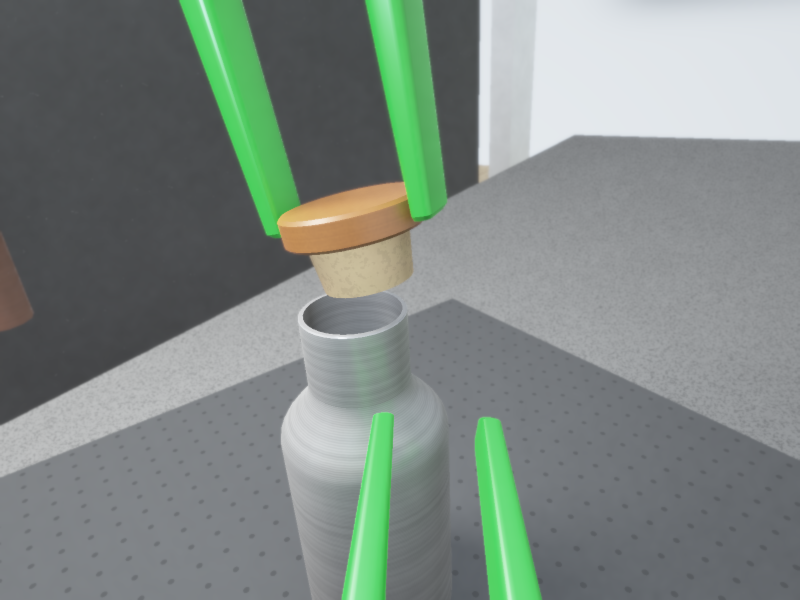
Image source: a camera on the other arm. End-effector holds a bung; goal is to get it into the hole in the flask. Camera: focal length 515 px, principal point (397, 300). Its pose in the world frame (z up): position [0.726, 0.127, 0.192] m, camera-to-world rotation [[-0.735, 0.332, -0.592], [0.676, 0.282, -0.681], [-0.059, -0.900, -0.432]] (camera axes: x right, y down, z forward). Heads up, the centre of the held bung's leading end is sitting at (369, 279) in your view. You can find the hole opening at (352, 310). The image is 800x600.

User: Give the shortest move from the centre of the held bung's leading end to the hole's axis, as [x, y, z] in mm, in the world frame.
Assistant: [4.8, -3.1, 0.0]
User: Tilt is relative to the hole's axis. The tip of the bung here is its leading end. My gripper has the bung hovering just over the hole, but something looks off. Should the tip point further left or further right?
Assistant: Further left.
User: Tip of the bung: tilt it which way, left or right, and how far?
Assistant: 9° to the left
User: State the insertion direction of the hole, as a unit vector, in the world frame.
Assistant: [0.00, 0.00, -1.00]
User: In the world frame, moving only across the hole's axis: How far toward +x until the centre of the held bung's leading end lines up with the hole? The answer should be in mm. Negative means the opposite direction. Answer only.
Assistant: 4.8
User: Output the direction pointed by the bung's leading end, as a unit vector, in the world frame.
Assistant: [-0.06, 0.17, -0.98]
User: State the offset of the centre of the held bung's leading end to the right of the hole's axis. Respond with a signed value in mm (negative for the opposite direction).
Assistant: 5.7
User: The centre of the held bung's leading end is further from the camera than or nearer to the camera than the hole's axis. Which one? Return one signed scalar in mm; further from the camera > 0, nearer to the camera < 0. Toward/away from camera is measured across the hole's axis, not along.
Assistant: 0.3
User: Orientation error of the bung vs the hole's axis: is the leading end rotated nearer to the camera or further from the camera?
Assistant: Nearer
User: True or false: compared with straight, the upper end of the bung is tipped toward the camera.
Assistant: False
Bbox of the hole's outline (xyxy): [302, 289, 402, 334]
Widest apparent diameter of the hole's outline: 100 px
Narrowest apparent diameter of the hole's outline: 44 px
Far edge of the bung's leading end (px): (367, 267)
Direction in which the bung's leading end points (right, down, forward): [0.22, 0.91, 0.35]
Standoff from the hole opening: 9.2 mm
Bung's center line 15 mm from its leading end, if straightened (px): (364, 230)
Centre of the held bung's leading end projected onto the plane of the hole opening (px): (371, 307)
